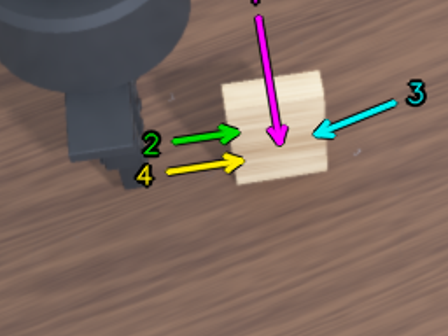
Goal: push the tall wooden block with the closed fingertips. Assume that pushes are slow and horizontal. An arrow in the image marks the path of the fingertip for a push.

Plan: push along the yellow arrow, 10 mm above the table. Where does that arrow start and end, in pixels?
From [168, 171] to [240, 160]

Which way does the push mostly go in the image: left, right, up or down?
right

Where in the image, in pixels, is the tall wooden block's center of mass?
[276, 129]

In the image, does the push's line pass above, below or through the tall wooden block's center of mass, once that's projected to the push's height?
Through it

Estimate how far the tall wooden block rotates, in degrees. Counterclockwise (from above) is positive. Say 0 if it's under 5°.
0
